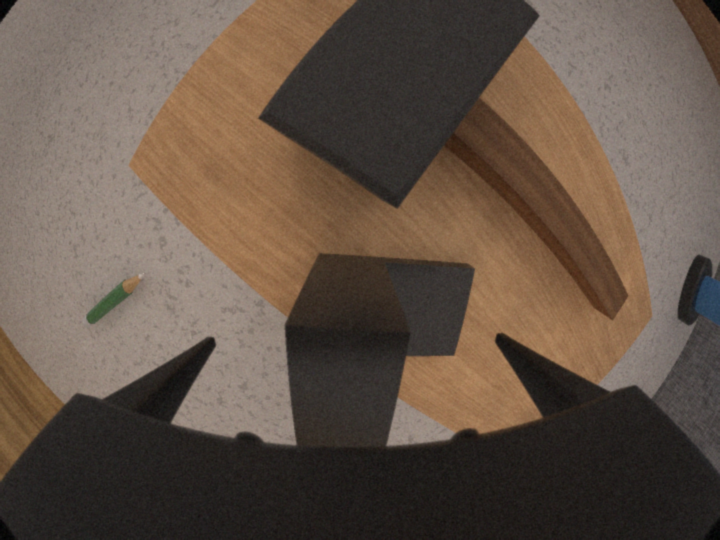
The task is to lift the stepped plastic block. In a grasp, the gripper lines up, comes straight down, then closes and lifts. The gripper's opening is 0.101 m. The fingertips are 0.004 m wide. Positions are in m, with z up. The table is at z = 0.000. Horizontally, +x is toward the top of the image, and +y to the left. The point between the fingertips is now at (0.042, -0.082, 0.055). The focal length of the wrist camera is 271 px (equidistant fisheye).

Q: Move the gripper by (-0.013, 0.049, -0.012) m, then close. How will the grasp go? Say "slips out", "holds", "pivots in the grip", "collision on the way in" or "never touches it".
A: collision on the way in

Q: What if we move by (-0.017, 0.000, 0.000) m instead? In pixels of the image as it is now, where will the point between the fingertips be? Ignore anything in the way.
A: (355, 384)

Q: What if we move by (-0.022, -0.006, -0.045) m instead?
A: (366, 332)

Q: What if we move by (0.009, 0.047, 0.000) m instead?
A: (217, 319)

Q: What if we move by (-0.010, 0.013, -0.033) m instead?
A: (327, 324)

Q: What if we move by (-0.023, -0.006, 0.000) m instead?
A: (373, 396)

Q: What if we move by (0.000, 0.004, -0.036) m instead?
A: (346, 301)
